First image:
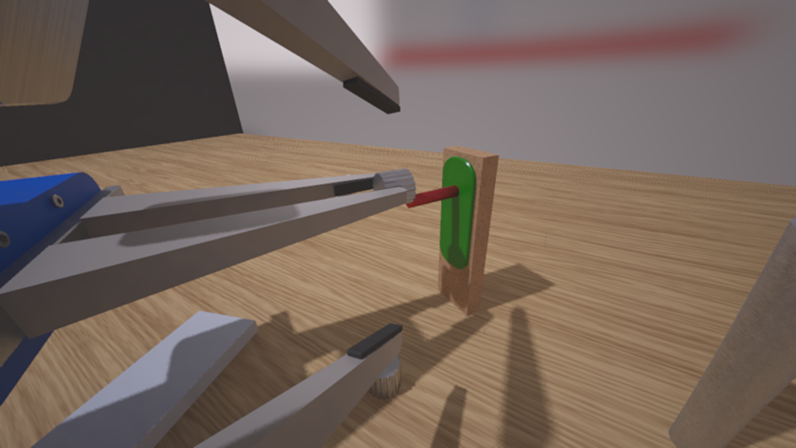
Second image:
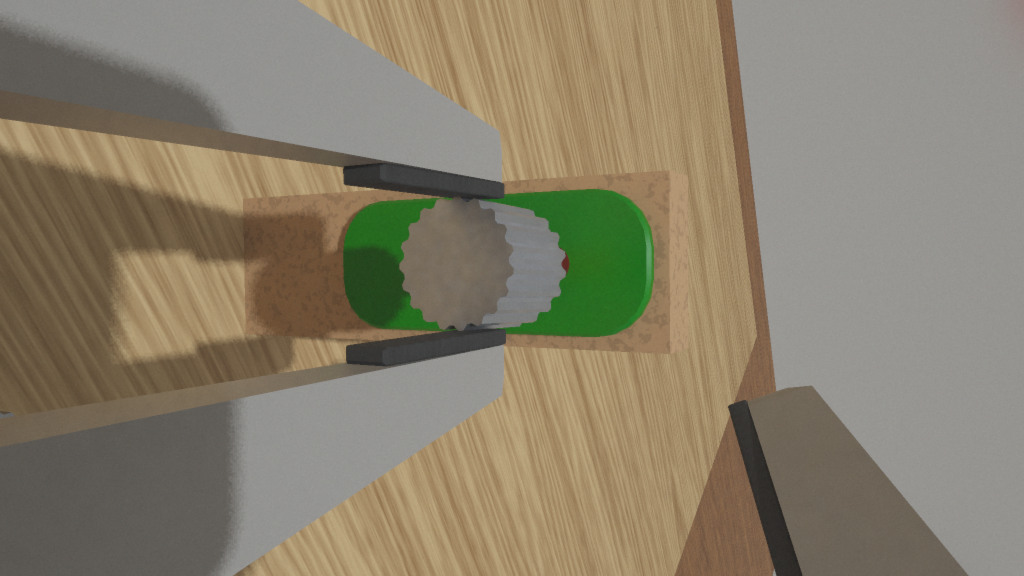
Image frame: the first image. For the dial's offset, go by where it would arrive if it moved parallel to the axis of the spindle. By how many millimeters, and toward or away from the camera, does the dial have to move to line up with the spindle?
4.1 mm away from the camera.

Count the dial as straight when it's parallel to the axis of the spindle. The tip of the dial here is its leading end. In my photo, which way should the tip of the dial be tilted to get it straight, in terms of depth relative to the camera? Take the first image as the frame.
Away from the camera

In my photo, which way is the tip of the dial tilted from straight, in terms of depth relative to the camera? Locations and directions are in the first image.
Toward the camera

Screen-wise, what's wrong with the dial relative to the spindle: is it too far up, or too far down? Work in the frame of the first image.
It's too far up on the screen.
